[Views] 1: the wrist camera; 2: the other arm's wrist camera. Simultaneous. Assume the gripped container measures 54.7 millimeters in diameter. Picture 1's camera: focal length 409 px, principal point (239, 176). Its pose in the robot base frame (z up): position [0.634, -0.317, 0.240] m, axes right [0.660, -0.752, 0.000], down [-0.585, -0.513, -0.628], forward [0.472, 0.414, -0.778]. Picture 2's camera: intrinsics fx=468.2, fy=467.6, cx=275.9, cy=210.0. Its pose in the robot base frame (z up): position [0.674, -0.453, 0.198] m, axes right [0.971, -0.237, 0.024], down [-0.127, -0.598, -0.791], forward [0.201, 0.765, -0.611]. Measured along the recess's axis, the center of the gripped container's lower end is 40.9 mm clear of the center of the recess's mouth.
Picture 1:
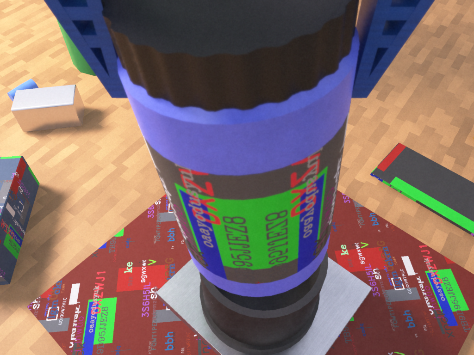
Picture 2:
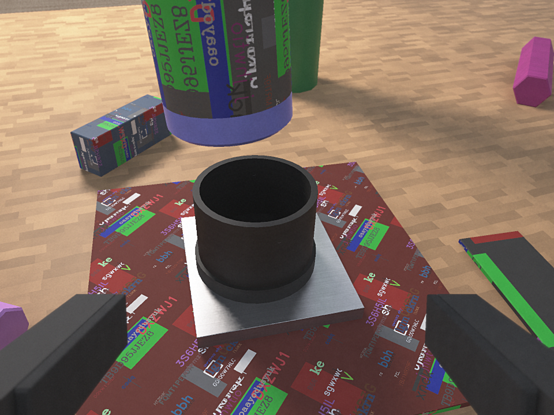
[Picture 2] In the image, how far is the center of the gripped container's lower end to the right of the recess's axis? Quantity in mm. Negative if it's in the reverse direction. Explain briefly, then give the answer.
Leading end at (230, 120), recess at (255, 187)
Gap along the axis ≈ 40.9 mm
Pushed straight in, it lands at (233, 195)
Its miss has a component of 22.1 px to the left
Scale that way ≈ 2.01 px/mm
Offset = 22.1 / 2.01 = 11.0 mm
So: -11.0
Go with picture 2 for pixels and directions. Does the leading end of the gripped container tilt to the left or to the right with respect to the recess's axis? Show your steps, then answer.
Leading end at (230, 120)
30 mm back along its center line: (222, 51)
If it were straight, that would be at (227, 52)
The difference has a component of 5.7 px to the left
At about 2.51 px/mm, that's 5.7 / 2.51 = 2.3 mm
Its back end leans asin(2.3 / 30) = 4° that way, so its leading end points to the right
So: Right
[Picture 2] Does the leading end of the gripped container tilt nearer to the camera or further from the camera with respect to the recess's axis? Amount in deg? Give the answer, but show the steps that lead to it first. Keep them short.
If it were straight, the gripped container would be seen about 63° from end-on
It's seen about 67° from end-on
Its back end leans 67 - 63 = 4° further from the camera, so its leading end points nearer to the camera
So: Nearer, 4°
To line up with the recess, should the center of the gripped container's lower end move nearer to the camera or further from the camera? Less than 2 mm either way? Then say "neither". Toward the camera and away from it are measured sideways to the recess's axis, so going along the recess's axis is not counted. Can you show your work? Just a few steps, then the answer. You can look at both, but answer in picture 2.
Picture 2: leading end at (230, 120), recess at (255, 187)
Picture 1: leading end at (257, 231), recess at (262, 253)
Let g be the gap along the axis, d the offset away from picture 2's camera, and s the offset to the right in picture 2
s ≈ -11.0 mm
In picture 2 it looks 29.4 mm out along the axis: 0.82 g + 0.57 d + 0.02 s = 29.4
In picture 1 it looks -2.8 mm across the axis (right is positive): -0.71 d + 0.7 s = -2.8
Solving: g = 40.9 mm, d = -6.9 mm
So: Further
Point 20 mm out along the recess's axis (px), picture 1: (264, 232)
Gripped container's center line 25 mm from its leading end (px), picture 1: (253, 193)
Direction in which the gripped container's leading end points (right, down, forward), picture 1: [0.09, 0.62, 0.78]
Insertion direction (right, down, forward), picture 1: [0.00, 0.63, 0.78]
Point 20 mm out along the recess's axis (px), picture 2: (255, 153)
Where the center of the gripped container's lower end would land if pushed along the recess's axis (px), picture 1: (254, 277)
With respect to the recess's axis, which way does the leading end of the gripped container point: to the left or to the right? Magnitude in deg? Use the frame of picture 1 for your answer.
Right, 5°
